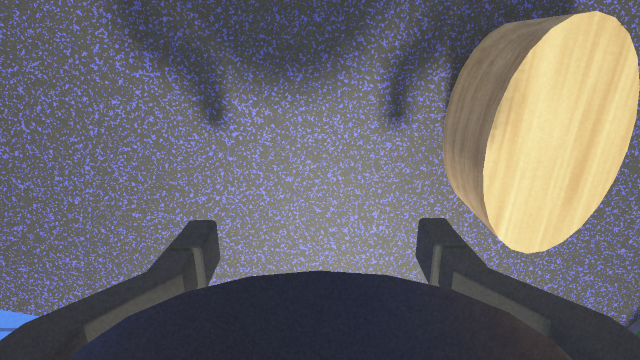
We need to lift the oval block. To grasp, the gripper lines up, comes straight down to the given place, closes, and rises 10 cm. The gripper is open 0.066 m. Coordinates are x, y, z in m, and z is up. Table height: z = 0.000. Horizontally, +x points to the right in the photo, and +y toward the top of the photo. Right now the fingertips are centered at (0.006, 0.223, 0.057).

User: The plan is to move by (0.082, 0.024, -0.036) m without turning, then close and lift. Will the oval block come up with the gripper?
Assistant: Yes
